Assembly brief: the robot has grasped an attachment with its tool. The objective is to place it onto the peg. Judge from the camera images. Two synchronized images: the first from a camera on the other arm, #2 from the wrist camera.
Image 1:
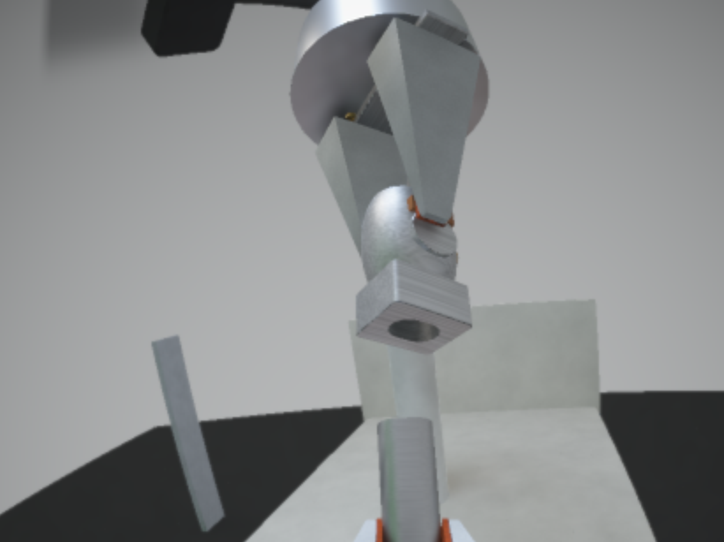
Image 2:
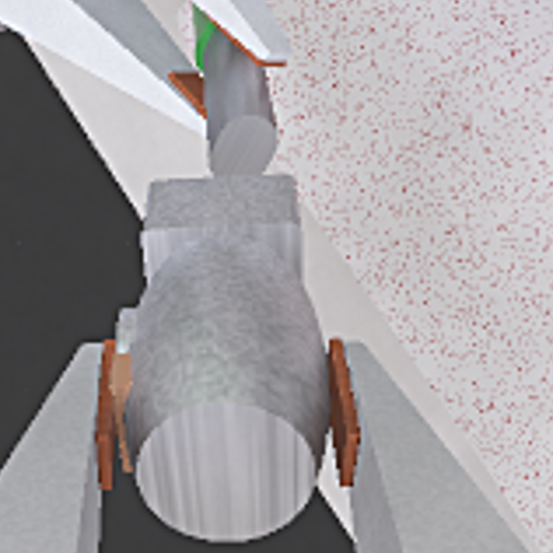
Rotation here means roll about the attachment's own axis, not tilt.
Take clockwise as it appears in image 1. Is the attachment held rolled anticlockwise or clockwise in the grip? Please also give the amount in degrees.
clockwise, 4 degrees
